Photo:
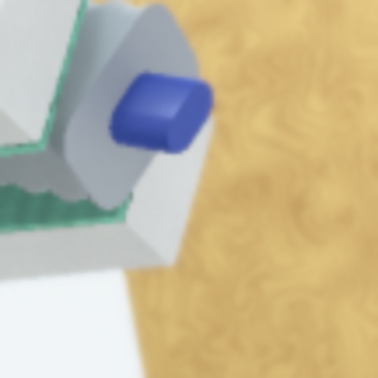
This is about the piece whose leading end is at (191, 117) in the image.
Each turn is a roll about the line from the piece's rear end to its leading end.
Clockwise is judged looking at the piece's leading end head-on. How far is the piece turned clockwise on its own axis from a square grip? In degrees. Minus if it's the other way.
9

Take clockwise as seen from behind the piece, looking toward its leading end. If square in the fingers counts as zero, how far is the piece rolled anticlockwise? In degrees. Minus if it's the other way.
9
